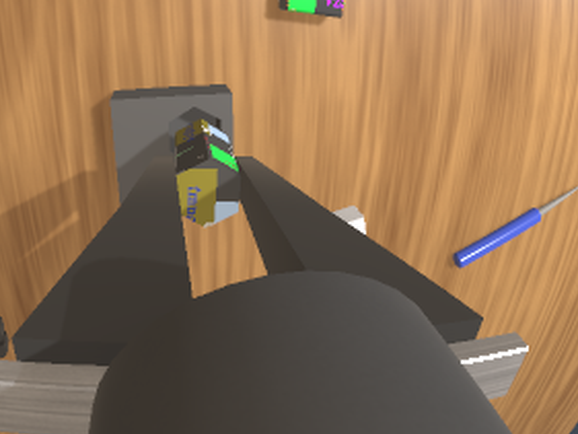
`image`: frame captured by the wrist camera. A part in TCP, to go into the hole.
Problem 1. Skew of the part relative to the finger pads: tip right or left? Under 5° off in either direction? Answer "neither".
neither

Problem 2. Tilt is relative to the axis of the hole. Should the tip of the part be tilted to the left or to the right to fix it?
The tip should be tilted to the left.

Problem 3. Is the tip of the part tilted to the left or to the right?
The tip is tilted to the right.

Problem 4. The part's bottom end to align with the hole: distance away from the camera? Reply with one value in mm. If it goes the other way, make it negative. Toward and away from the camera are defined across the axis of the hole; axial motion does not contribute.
-1.3

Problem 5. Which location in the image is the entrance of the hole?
[195, 135]

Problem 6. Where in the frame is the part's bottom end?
[200, 146]

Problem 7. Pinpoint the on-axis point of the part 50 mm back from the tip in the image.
[206, 190]

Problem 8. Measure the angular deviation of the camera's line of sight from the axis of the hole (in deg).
18°

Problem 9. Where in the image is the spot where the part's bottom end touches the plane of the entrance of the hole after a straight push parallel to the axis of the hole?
[197, 137]
